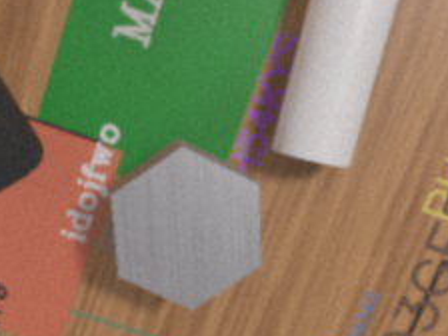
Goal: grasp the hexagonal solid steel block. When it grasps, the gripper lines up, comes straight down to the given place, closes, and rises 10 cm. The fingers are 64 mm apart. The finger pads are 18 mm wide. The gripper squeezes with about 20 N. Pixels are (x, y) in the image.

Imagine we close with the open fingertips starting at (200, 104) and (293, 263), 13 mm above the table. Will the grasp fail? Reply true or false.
true
